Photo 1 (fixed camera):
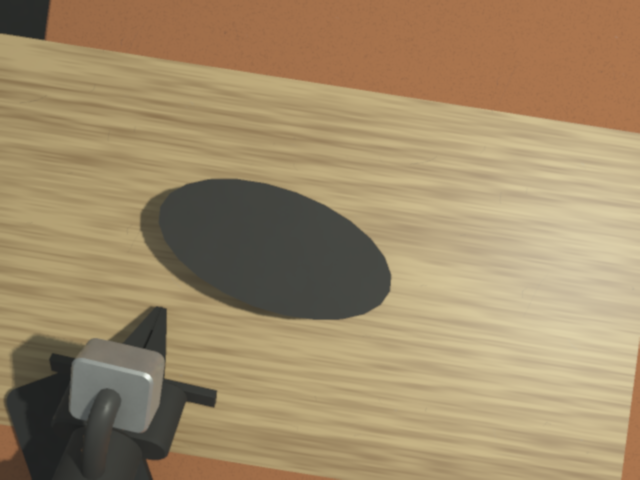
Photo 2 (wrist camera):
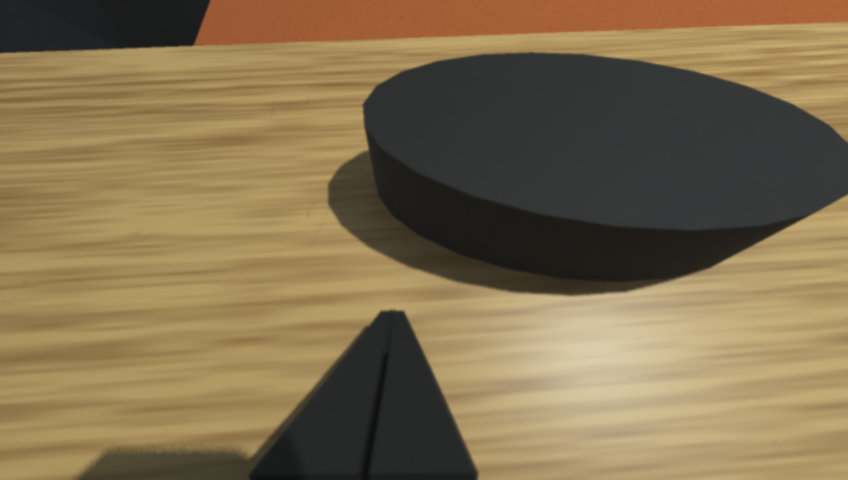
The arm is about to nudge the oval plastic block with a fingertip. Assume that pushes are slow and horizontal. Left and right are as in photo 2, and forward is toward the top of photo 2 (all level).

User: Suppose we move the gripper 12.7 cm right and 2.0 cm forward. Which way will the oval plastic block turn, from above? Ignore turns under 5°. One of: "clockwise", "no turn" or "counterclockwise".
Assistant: no turn
